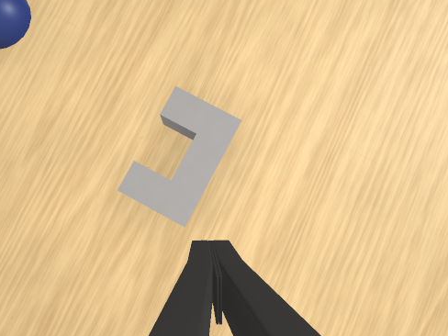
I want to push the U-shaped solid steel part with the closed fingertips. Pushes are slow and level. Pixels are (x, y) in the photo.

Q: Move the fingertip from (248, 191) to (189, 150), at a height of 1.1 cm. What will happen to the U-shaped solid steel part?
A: It slides, and turns counterclockwise by about 25° (seen from above).
